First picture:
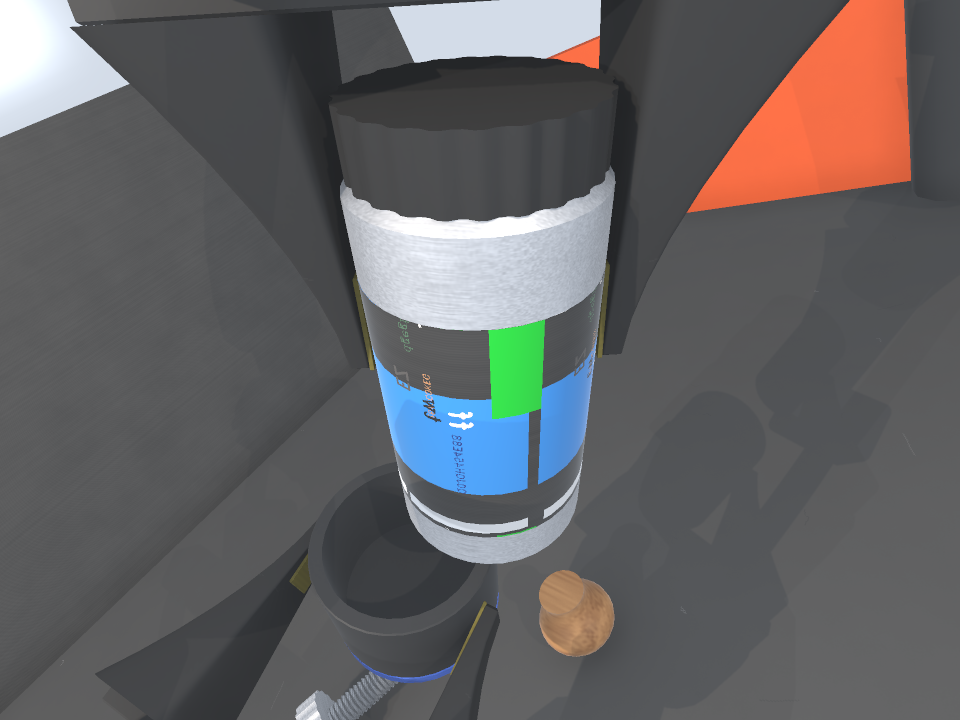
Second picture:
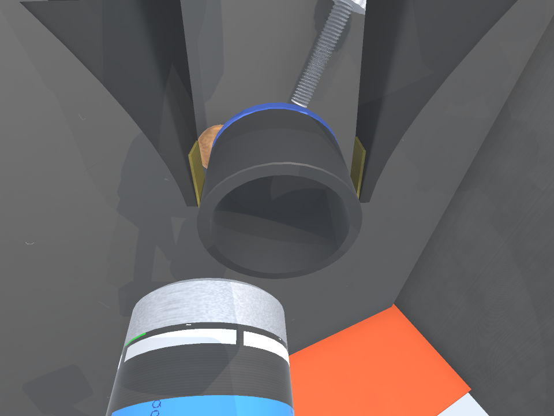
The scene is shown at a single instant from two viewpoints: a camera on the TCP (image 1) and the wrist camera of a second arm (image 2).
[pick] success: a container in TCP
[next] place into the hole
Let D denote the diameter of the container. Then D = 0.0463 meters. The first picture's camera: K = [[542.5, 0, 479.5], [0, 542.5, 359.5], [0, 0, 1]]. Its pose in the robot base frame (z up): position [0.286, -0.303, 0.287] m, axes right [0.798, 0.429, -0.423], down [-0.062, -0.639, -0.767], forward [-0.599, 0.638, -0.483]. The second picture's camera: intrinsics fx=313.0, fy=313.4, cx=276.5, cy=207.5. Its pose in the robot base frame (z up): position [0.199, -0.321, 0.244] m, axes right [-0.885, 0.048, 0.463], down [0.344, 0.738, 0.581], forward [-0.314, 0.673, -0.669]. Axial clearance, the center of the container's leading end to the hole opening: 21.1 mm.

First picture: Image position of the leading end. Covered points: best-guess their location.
(491, 489)
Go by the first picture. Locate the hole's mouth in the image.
(402, 536)
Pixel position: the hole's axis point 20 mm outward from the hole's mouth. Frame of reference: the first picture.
(391, 500)
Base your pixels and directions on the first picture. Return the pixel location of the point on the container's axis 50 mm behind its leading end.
(484, 344)
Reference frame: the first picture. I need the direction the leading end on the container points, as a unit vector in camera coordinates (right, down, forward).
[0.04, 0.77, 0.64]
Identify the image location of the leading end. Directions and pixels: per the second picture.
(211, 313)
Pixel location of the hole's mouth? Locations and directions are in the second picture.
(280, 231)
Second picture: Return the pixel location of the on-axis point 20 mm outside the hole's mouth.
(284, 281)
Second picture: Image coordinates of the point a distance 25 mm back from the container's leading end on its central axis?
(205, 403)
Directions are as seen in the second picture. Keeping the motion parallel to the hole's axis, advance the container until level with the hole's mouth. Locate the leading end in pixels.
(217, 260)
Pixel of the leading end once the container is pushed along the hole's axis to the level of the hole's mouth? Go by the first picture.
(493, 528)
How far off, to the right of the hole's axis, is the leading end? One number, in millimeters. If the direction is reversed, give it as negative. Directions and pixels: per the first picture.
27.1
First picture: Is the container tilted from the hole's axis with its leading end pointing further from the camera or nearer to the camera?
nearer
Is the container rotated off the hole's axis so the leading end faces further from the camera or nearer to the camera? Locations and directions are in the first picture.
nearer
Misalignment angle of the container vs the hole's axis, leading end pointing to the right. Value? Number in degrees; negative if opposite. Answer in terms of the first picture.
-1
